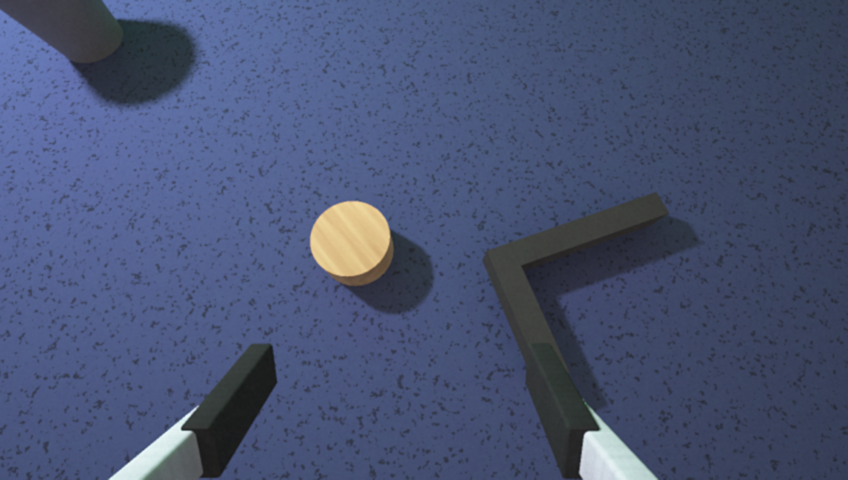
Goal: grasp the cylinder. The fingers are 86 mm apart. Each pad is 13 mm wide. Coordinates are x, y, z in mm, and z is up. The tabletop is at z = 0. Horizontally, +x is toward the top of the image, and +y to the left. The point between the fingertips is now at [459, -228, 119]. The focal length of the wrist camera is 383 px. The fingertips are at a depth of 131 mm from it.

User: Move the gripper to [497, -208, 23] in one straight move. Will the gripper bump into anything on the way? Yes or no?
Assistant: No

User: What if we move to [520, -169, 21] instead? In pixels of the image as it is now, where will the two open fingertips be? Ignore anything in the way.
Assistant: [253, 269] and [387, 268]

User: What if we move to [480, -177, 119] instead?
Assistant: [143, 304] and [379, 303]

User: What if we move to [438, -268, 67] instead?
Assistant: [400, 416] and [592, 416]

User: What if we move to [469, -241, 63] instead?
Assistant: [346, 346] and [523, 346]

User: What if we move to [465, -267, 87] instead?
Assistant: [396, 350] and [599, 350]

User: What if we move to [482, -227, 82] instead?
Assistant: [309, 313] and [499, 312]

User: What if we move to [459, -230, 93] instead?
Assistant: [303, 365] and [514, 365]
